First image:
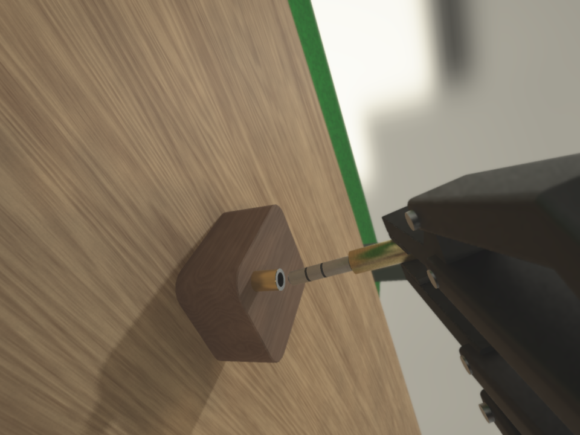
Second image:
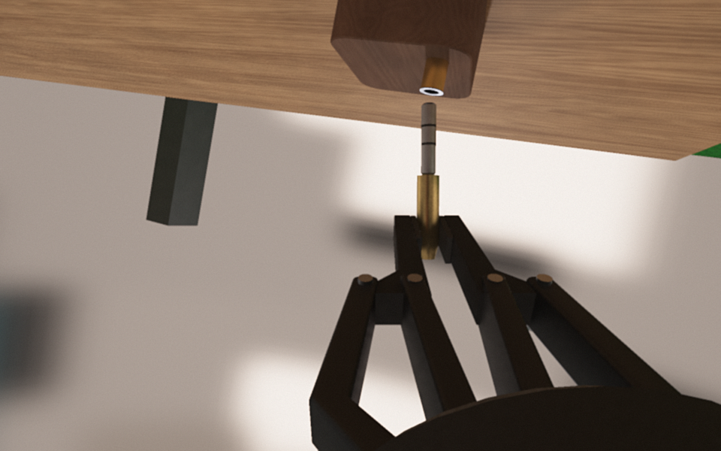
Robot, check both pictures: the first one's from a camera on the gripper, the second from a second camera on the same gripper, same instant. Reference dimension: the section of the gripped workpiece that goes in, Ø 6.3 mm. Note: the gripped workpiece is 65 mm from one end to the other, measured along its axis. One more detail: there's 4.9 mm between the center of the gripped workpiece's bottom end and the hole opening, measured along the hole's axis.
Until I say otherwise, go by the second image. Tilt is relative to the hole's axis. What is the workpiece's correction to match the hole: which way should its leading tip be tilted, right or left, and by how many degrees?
Right, 11 degrees

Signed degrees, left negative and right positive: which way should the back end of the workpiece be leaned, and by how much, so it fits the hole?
-11°

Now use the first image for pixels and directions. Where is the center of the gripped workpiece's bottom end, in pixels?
(290, 278)

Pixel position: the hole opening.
(280, 279)

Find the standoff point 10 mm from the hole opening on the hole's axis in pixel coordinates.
(301, 278)

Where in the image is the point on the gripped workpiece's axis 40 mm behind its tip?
(376, 256)

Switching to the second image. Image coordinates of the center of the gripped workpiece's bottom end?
(428, 103)

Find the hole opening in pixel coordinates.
(431, 91)

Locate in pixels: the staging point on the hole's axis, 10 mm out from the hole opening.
(426, 115)

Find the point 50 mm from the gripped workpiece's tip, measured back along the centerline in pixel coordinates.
(427, 222)

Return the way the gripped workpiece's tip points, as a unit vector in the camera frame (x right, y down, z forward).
[0.00, -1.00, -0.06]

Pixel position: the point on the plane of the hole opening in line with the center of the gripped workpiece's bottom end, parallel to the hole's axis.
(431, 91)

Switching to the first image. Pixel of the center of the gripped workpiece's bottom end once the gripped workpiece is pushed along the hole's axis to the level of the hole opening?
(280, 279)
